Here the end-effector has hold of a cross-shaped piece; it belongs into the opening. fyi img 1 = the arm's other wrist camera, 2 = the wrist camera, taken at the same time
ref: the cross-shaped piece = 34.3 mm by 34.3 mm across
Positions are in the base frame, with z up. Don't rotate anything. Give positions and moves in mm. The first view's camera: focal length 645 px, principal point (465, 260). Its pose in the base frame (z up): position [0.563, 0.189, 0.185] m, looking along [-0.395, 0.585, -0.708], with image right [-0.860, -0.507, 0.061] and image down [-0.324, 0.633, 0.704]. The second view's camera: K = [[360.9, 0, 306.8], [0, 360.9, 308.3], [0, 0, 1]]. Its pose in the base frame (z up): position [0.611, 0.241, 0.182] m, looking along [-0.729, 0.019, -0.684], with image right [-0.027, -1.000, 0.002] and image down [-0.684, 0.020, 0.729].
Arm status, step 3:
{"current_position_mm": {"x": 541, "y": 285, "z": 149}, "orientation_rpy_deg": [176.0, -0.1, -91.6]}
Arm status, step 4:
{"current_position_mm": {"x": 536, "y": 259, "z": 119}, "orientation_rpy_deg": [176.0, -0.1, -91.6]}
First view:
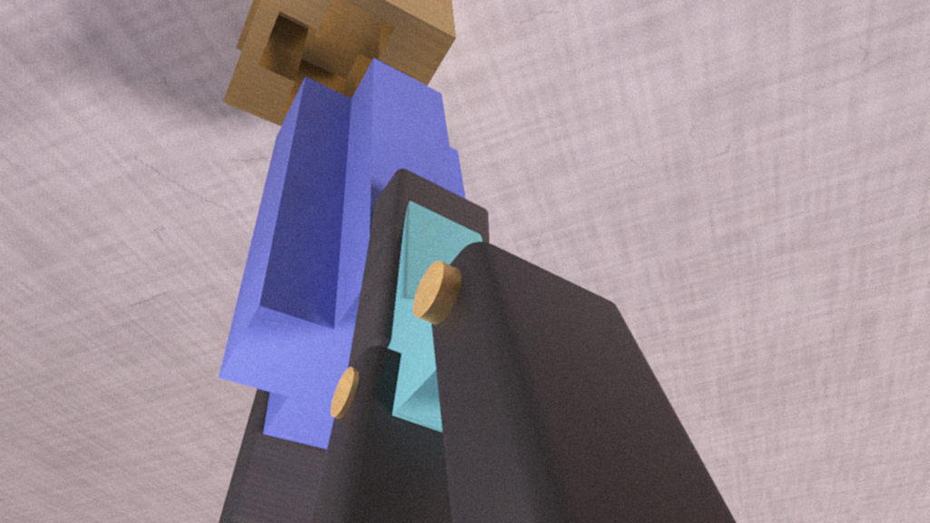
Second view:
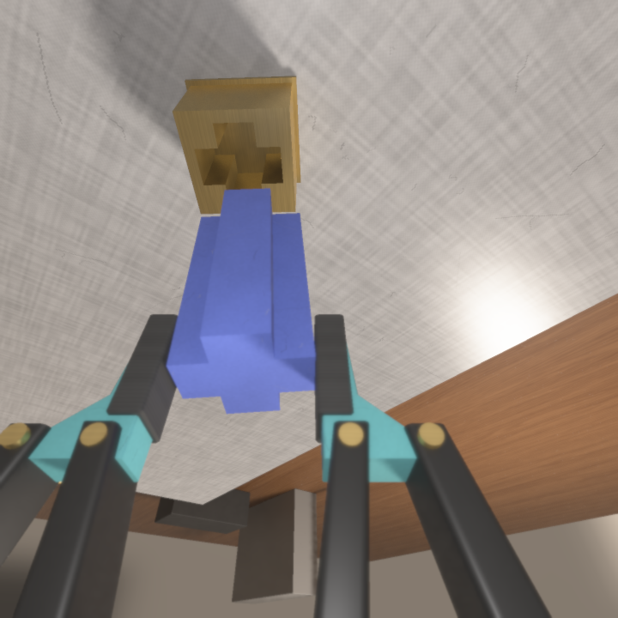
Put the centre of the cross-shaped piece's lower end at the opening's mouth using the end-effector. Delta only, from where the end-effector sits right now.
{"x": 7, "y": 8, "z": -38}
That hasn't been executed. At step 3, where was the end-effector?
{"x": 541, "y": 285, "z": 149}
